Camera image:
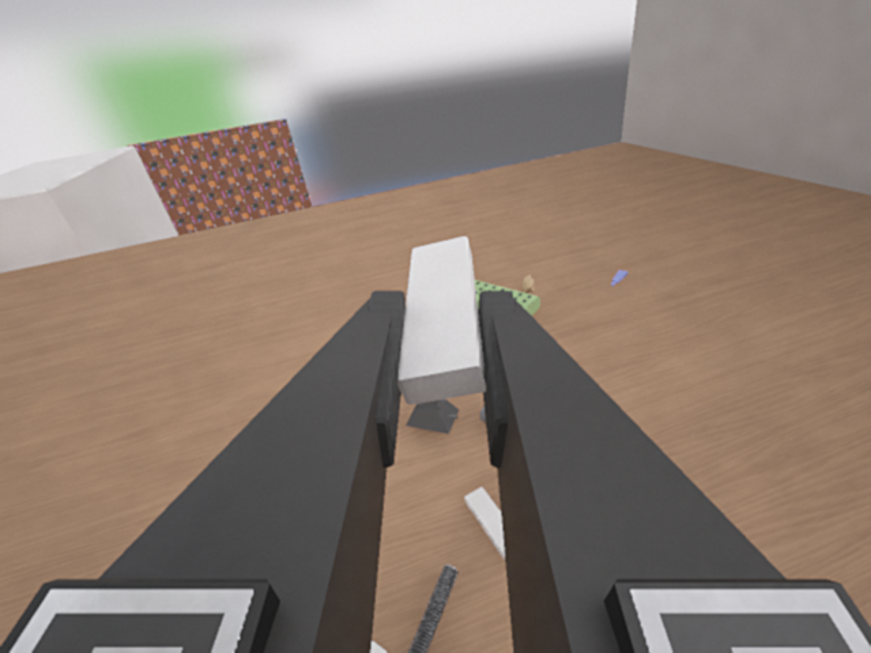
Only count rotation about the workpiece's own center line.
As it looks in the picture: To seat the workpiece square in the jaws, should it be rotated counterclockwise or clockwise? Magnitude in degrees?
clockwise, 15 degrees
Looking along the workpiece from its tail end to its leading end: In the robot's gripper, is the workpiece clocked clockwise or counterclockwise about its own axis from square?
counterclockwise
